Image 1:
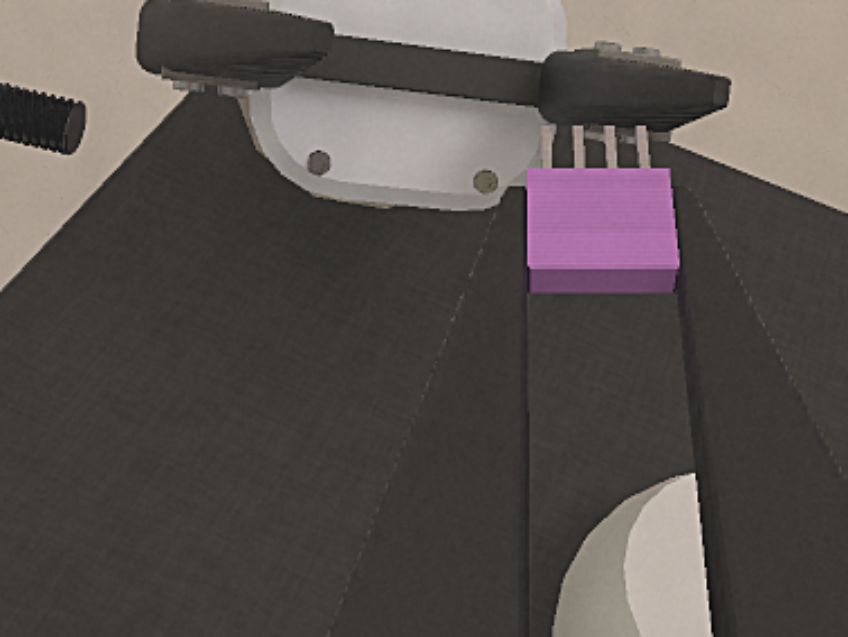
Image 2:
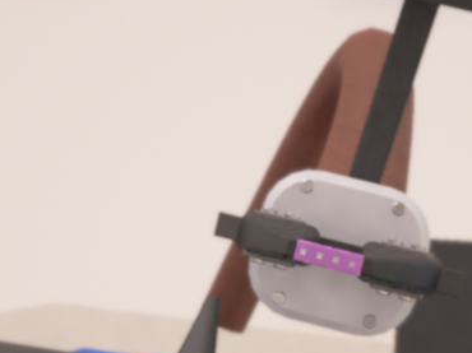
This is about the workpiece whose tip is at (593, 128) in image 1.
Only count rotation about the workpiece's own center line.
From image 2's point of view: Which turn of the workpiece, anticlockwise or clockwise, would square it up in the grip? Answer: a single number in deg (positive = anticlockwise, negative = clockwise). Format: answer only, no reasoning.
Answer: 0

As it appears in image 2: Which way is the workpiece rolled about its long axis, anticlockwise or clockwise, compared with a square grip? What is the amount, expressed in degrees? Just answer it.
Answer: 0 degrees
